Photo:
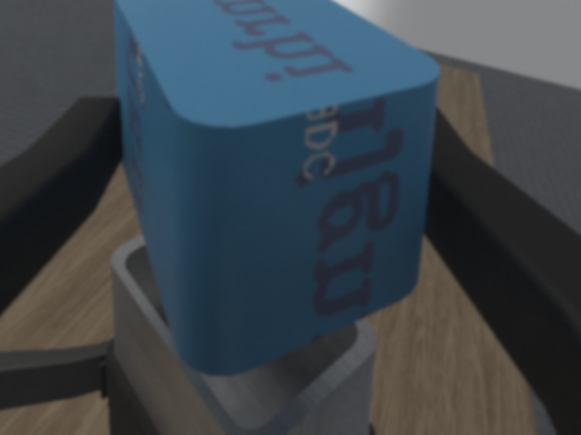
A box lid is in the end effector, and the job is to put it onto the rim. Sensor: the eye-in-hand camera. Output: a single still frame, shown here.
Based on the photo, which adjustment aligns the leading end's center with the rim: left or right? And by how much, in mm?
2.3 mm left
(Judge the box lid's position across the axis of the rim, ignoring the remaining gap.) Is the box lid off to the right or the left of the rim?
It's off to the right.
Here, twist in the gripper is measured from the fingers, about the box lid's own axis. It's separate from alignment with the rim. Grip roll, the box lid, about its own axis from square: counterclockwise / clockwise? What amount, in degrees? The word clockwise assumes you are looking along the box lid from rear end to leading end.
25° counterclockwise
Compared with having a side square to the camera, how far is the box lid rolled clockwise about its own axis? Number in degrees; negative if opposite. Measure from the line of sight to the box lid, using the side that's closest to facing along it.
-22
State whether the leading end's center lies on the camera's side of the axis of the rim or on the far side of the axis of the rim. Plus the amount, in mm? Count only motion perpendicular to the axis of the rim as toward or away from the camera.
9.1 mm to the camera's side
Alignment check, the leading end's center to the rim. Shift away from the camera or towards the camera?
away
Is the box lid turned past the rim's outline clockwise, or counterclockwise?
clockwise
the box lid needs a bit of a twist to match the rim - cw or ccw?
ccw
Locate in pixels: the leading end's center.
[248, 196]
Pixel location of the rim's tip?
[234, 293]
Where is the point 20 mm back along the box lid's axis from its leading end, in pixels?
[250, 95]
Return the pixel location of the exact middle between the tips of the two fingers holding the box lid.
[259, 127]
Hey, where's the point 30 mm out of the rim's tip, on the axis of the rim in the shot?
[236, 164]
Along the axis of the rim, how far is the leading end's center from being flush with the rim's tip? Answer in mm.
29.5 mm
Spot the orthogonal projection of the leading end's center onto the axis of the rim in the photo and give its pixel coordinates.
[236, 166]
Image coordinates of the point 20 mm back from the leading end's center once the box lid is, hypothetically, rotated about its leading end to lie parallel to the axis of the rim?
[250, 95]
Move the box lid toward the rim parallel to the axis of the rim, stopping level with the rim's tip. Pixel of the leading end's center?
[245, 332]
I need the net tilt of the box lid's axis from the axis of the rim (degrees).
0
